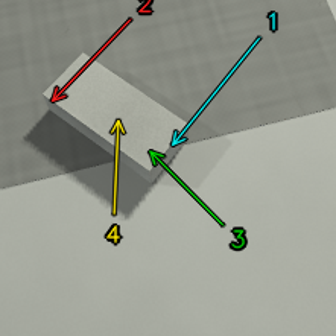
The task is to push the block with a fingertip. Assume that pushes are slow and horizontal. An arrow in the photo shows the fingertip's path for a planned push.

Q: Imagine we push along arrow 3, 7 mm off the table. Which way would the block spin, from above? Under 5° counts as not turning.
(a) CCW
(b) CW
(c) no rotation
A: c
